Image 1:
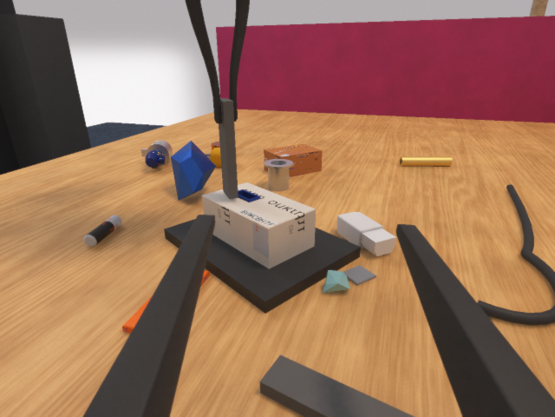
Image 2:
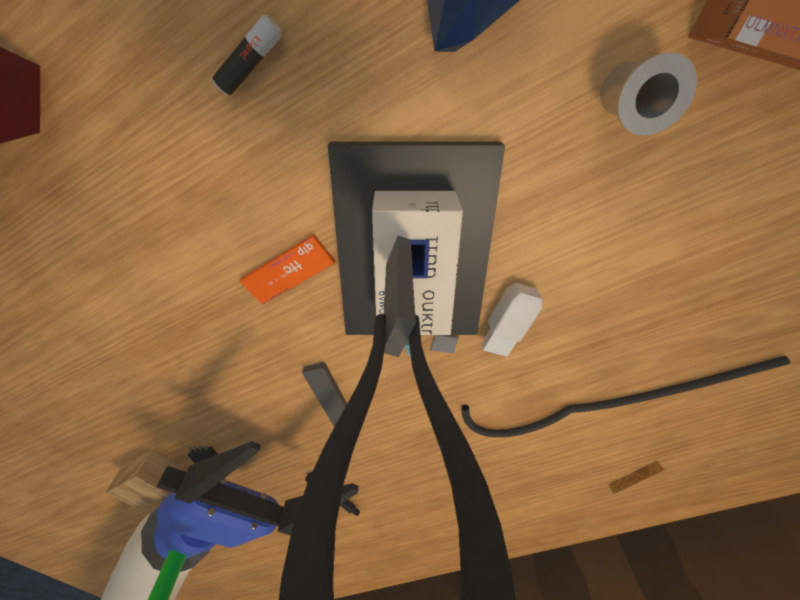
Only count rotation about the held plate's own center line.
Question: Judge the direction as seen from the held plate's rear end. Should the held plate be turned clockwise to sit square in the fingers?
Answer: No
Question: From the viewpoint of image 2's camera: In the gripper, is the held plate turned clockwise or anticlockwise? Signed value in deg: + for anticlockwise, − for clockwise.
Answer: -20.1
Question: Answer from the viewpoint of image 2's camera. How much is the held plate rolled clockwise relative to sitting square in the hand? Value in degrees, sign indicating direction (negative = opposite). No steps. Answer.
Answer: 20.1
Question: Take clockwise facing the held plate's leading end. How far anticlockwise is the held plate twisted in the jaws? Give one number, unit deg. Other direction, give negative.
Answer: 20.1
